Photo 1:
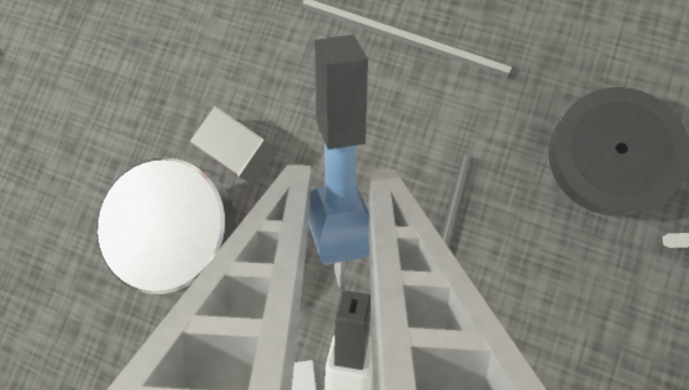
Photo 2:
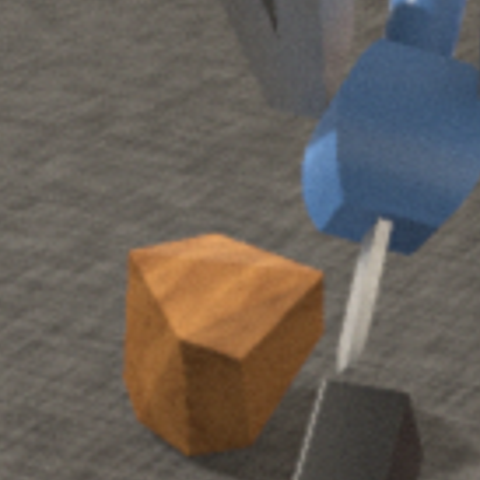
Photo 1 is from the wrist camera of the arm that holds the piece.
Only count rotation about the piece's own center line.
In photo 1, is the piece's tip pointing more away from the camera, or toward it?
away
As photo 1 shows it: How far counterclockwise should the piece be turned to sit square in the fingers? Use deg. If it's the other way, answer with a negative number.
-16
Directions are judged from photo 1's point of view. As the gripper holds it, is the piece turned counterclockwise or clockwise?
counterclockwise
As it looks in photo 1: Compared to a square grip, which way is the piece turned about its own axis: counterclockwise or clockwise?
counterclockwise
